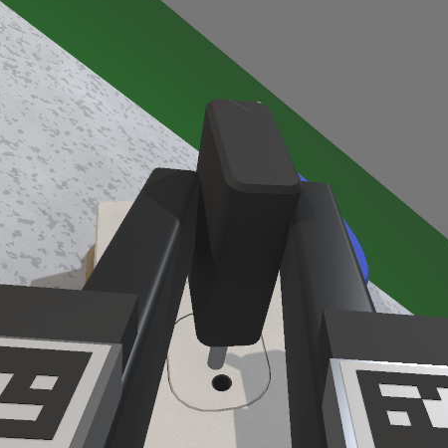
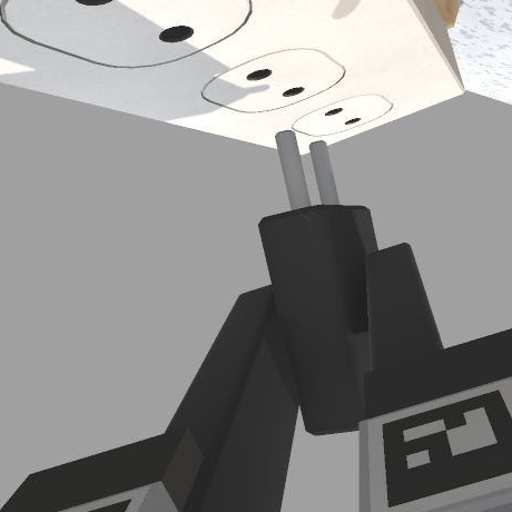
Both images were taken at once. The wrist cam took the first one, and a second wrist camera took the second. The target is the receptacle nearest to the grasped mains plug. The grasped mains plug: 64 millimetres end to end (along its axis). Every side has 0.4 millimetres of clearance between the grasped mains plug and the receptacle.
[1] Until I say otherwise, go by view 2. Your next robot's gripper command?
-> Swing the grasped mains plug's rear end 5.4° right, pivoting on its tip. Move the grasped mains plug 2 mm left and 5 mm to the far side. Then push it straight in.
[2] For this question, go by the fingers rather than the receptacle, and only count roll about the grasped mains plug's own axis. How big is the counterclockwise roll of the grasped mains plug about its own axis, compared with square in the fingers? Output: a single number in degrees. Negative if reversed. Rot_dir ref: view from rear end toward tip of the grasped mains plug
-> 13.0
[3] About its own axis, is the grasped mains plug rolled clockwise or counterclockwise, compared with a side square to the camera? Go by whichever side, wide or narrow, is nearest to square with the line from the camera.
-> Counterclockwise
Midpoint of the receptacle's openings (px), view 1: (217, 356)
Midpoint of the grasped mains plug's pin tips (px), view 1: (210, 336)
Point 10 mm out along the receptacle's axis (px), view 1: (219, 334)
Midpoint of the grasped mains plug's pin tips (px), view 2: (301, 137)
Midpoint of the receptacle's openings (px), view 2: (277, 84)
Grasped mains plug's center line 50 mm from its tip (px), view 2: (348, 348)
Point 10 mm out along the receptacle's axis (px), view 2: (290, 125)
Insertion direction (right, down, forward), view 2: [-0.30, -0.95, -0.07]
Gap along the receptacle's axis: 15 mm
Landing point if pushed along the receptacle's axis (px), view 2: (281, 74)
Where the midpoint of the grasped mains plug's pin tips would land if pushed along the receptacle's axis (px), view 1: (208, 369)
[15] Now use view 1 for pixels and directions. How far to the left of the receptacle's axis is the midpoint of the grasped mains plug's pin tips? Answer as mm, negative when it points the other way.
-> 2
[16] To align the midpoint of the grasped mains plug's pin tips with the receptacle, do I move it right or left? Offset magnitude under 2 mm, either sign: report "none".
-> Right
